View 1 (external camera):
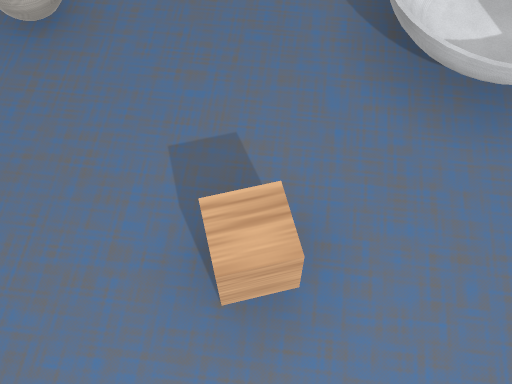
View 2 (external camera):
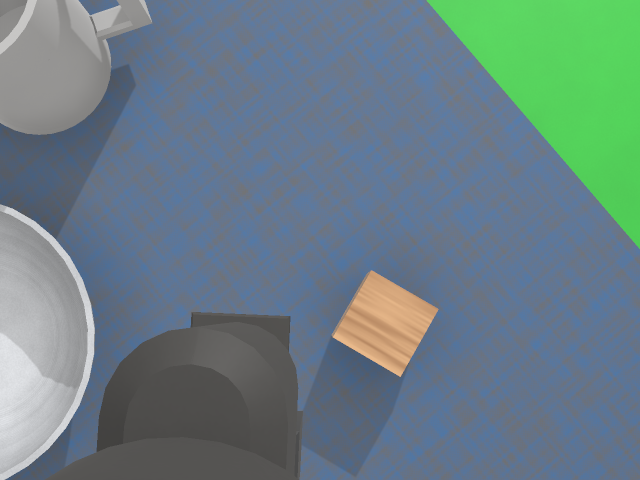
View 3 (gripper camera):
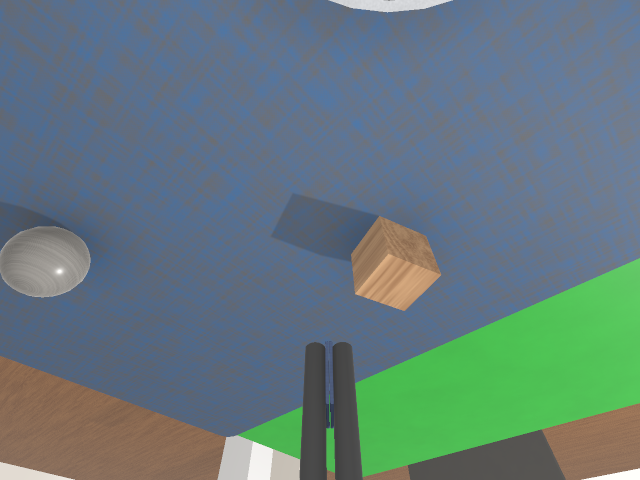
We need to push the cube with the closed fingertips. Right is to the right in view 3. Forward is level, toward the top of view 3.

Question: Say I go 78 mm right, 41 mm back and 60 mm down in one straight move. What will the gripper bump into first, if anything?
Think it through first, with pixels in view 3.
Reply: Path of the gripper's tip: (328, 355) to (470, 297)
Height above the table: 111 mm to 51 mm
Nothing is in the way.
Answer: Nothing
